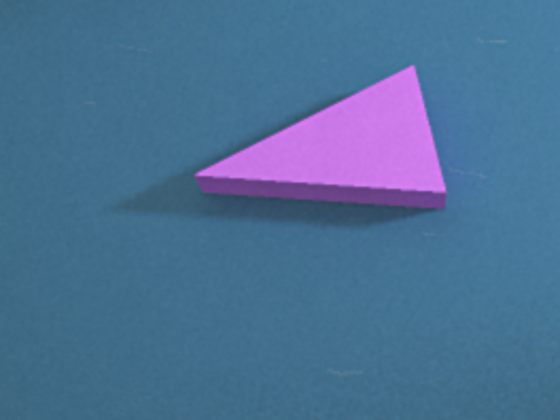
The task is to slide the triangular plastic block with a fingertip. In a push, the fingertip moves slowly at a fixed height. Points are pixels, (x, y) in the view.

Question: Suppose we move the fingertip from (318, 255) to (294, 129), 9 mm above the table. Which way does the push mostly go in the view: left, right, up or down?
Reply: up

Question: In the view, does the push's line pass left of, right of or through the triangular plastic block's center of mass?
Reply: Left of it

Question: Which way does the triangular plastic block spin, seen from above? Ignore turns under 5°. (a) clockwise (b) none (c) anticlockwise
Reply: a
